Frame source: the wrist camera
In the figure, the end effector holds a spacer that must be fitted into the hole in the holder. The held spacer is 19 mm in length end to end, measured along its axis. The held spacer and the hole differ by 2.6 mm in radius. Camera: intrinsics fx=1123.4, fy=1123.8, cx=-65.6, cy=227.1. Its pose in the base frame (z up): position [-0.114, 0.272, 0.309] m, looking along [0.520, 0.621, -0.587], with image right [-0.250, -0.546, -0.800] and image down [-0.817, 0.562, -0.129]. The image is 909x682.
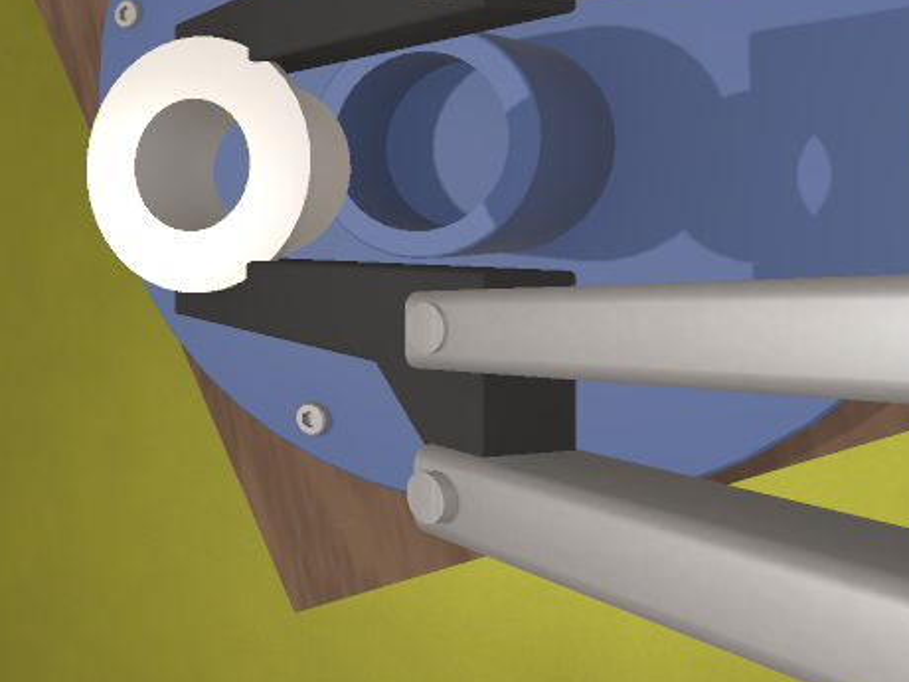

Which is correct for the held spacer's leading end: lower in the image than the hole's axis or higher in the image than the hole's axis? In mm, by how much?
5 mm lower
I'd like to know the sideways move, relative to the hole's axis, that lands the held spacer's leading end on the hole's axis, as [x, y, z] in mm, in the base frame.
[3.9, -3.1, 0.7]
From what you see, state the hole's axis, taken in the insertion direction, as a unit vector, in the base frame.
[0.16, -0.02, -0.99]
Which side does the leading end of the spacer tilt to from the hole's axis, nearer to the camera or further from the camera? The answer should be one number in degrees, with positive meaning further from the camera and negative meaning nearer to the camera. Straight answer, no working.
4.6
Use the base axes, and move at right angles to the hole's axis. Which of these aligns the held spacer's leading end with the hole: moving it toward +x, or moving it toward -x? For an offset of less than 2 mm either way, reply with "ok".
+x
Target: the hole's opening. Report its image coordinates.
(415, 141)
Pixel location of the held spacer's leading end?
(266, 169)
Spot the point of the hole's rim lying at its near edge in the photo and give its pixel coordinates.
(508, 145)
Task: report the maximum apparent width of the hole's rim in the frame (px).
182
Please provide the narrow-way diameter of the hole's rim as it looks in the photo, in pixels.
172
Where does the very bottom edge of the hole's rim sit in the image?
(408, 230)
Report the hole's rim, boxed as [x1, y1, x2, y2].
[333, 51, 508, 230]
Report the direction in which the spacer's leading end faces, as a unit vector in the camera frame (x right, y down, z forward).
[0.70, -0.01, 0.71]
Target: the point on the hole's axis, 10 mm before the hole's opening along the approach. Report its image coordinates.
(384, 139)
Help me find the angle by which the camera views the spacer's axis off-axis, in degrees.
28.2
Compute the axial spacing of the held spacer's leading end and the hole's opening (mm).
41
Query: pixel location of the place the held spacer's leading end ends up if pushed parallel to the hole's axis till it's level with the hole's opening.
(413, 173)
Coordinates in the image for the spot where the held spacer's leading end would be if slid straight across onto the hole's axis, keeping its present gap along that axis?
(268, 131)
